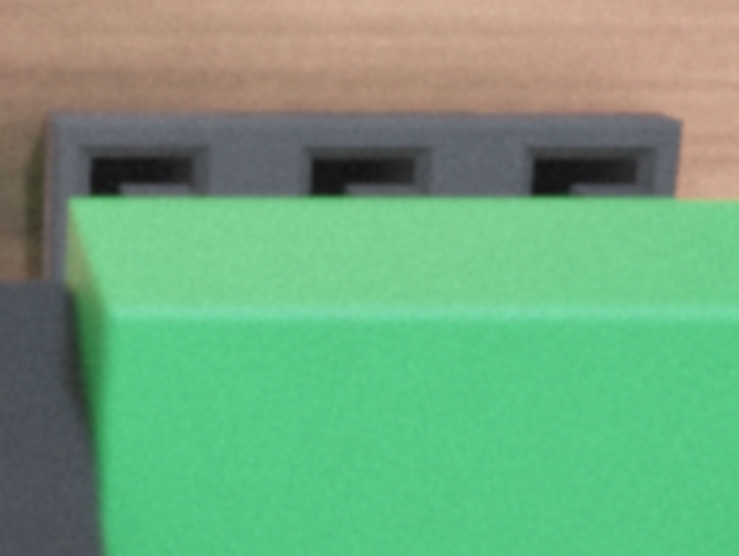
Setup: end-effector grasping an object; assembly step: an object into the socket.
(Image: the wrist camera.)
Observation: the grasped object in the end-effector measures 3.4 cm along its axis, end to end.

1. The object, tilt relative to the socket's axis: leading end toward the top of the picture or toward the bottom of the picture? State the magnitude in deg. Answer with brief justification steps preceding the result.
Leading end at [376, 218]
30 mm back along its center line: [543, 432]
If it were straight, that would be at [540, 331]
The difference has a component of 103.0 px toward the bottom of the picture
At about 24.15 px/mm, that's 103.0 / 24.15 = 4.3 mm
Its tail end leans asin(4.3 / 30) = 8° that way, so its leading end points toward the top of the picture
Answer: 8° up
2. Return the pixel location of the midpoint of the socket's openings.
[363, 211]
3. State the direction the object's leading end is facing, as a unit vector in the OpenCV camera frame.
[0.00, -0.39, 0.92]
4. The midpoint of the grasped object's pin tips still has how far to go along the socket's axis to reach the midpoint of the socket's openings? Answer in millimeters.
Hard to tell when looking along the axis: probably 0 to 11 mm. A look from the side would settle it.
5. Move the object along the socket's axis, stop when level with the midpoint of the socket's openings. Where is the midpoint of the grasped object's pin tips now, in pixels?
[368, 212]
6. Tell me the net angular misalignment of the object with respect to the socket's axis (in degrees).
8
